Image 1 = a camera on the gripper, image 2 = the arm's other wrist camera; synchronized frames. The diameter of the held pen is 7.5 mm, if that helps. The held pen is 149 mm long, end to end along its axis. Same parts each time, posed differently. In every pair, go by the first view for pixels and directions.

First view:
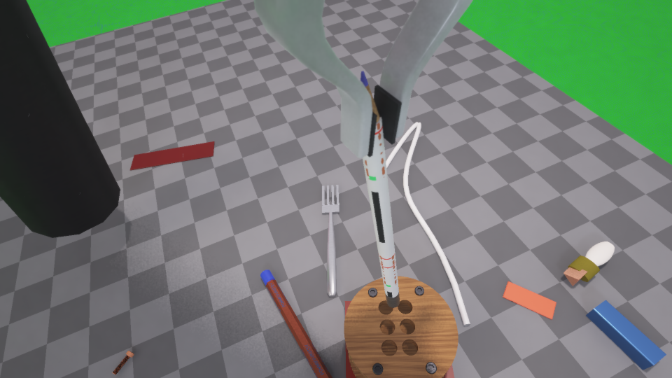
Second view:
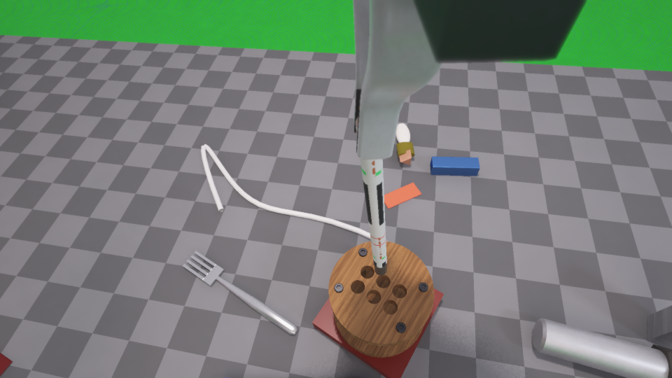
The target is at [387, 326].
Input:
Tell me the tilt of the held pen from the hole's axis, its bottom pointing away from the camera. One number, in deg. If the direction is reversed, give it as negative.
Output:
0
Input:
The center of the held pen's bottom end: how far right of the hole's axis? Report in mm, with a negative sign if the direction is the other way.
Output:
2.4
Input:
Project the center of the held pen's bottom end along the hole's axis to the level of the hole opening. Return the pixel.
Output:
[390, 330]
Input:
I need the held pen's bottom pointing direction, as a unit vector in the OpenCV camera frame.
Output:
[0.17, 0.64, 0.75]
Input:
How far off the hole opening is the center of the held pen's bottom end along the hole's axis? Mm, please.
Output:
50.1 mm

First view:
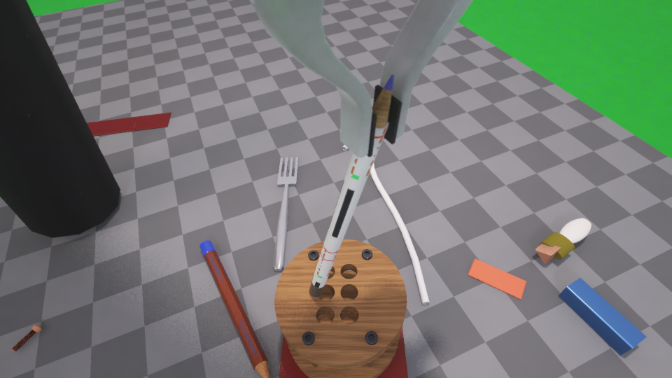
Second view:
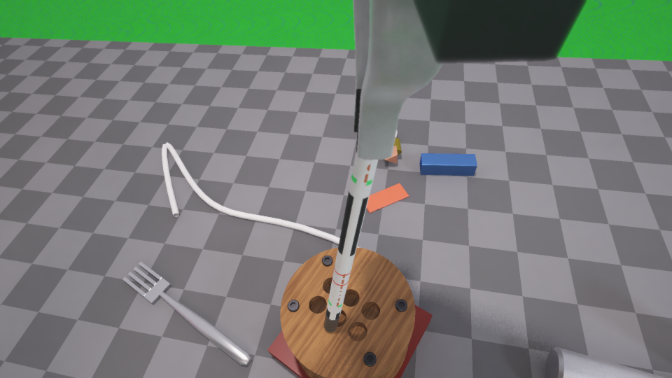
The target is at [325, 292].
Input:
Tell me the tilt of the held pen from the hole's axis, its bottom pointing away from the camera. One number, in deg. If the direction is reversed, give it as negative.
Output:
7
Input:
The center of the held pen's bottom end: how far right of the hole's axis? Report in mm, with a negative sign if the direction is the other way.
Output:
-6.0
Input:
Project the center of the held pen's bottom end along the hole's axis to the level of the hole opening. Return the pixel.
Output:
[315, 292]
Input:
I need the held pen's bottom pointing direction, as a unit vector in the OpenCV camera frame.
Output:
[-0.18, 0.60, 0.78]
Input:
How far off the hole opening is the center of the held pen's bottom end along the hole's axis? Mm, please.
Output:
0.8 mm
